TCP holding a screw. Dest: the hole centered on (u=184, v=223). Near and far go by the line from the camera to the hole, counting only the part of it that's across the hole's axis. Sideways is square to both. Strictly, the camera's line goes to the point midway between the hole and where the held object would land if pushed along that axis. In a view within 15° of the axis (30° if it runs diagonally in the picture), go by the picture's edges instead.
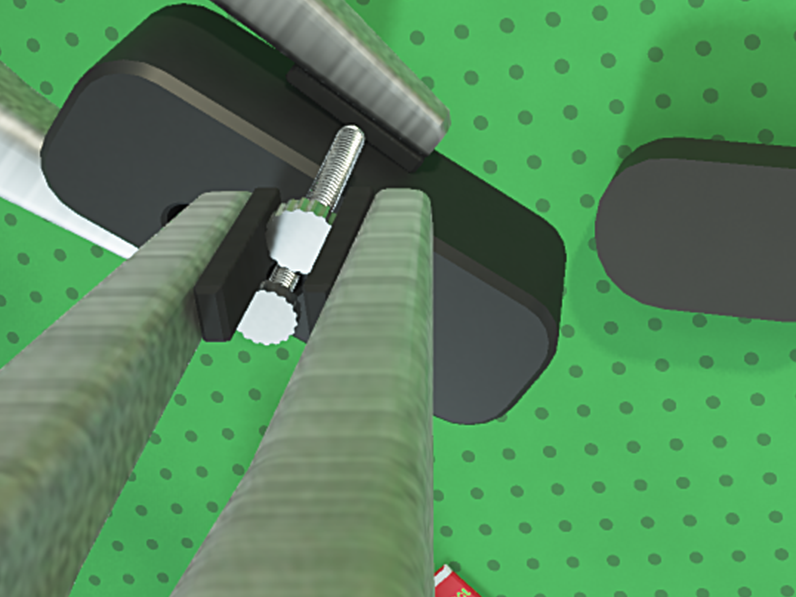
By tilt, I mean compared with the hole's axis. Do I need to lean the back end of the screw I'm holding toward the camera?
Yes.
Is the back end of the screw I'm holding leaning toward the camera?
No.
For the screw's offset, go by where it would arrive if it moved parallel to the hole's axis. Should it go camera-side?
No.
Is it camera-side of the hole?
Yes.
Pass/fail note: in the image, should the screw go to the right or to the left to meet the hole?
To the left
